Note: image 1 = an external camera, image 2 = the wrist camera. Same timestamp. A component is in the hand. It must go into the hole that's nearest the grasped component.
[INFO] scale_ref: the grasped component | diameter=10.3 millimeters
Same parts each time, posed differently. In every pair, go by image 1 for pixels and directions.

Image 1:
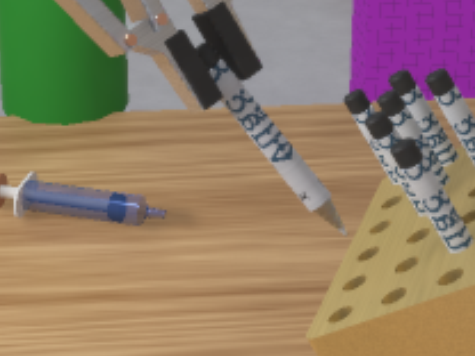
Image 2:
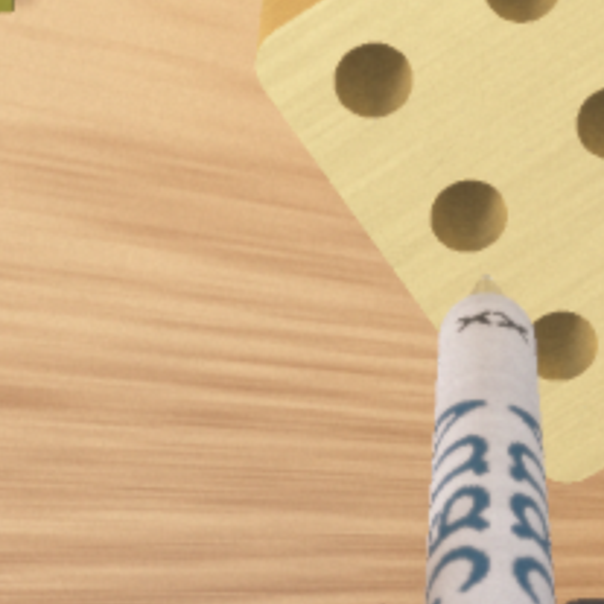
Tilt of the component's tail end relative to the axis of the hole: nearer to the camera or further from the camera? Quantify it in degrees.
further, 2°
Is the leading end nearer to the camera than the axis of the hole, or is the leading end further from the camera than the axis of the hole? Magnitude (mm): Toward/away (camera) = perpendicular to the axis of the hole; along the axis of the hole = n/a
further, 4.8 mm
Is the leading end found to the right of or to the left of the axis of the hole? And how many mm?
left, 3.6 mm
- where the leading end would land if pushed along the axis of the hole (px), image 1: (383, 296)

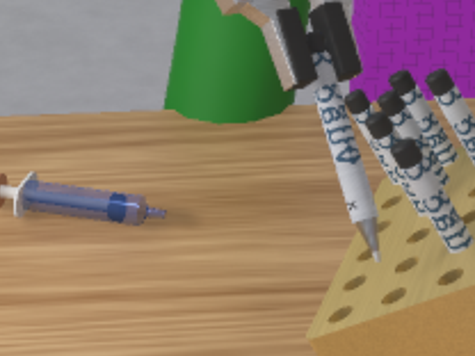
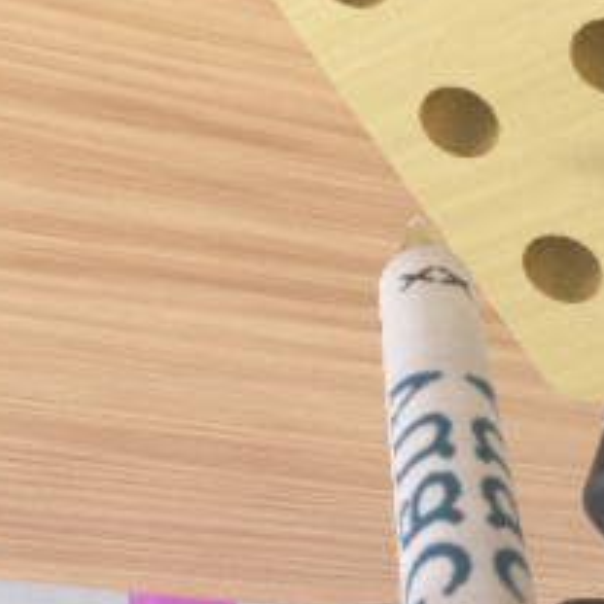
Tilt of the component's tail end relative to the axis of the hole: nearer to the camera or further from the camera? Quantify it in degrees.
further, 23°
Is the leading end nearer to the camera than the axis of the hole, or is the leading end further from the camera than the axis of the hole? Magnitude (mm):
nearer, 2.9 mm
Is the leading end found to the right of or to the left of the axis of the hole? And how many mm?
right, 1.5 mm
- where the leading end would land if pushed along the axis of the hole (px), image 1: (399, 296)

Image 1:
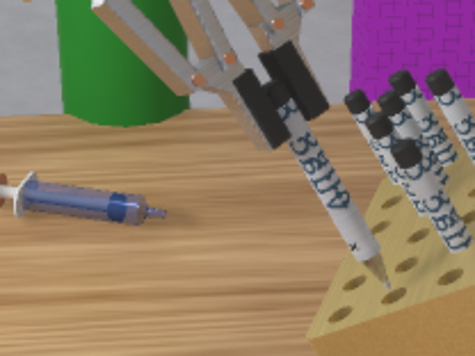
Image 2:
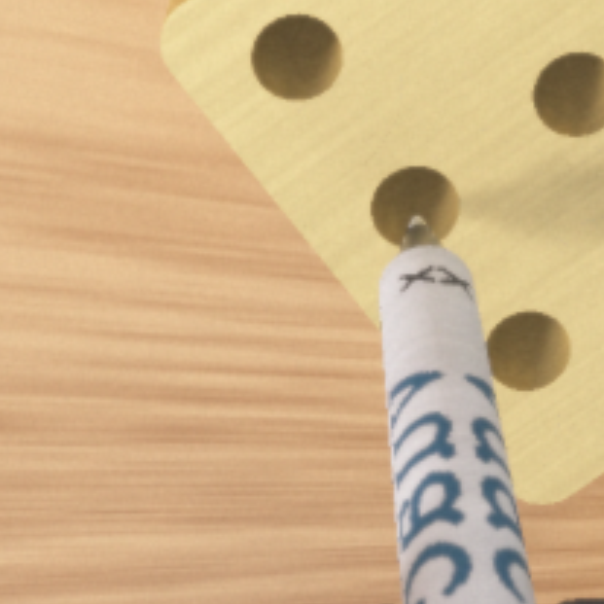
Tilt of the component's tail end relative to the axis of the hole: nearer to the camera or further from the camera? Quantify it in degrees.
0°
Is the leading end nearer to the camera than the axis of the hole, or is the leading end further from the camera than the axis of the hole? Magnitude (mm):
0.0 mm
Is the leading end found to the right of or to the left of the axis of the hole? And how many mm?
0.0 mm
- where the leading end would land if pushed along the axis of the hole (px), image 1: (394, 296)
